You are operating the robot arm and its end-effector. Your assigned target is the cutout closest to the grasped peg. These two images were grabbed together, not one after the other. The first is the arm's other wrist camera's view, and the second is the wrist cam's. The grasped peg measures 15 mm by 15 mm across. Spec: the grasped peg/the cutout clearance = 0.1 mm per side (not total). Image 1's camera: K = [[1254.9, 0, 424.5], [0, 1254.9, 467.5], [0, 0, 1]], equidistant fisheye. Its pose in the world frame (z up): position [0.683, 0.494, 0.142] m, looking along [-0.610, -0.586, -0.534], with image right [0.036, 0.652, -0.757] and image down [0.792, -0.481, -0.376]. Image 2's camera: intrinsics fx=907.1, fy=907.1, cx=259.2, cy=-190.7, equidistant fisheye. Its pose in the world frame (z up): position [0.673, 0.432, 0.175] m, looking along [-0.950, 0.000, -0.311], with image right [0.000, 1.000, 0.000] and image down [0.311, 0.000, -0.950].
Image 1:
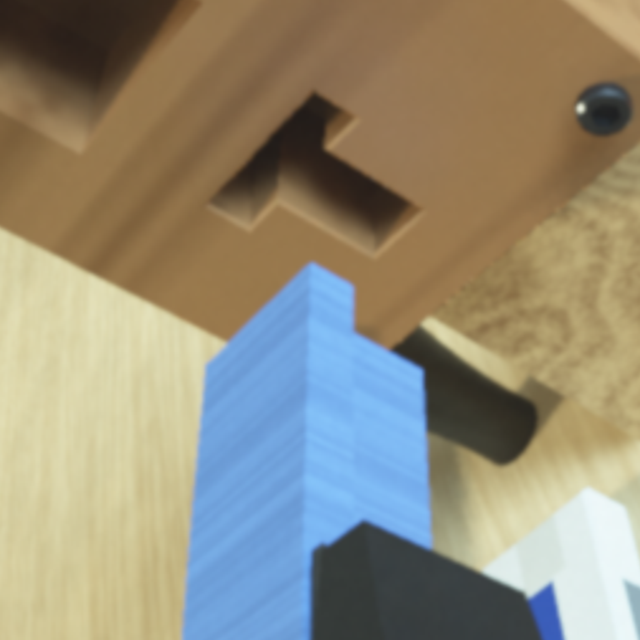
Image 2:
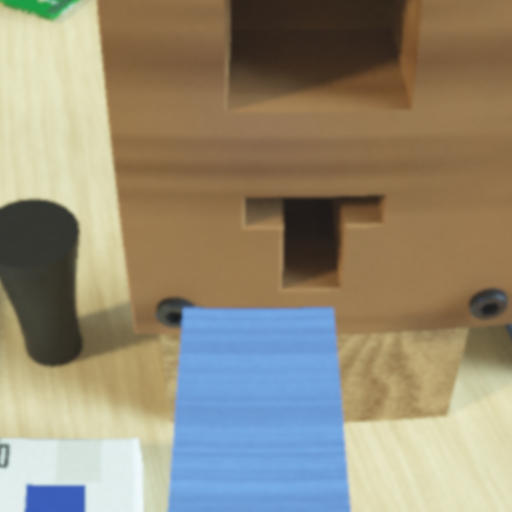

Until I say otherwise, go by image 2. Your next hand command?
Move the grasped peg 6.3 mm right and 4.5 mm to the near side. Then guide it straight in.
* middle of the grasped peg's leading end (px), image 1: (328, 346)
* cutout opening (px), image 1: (330, 193)
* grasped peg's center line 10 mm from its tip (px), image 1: (327, 437)
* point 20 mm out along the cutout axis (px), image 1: (326, 364)
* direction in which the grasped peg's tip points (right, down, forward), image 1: [-0.04, -0.79, 0.61]
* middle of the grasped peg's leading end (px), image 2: (258, 346)
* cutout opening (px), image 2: (313, 246)
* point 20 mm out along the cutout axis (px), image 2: (322, 387)
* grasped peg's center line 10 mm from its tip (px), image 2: (258, 421)
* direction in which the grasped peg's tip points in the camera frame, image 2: [0.00, -0.31, 0.95]
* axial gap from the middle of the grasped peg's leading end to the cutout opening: 10.8 mm
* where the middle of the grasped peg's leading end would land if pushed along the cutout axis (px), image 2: (258, 274)
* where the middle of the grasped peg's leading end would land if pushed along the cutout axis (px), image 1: (330, 258)
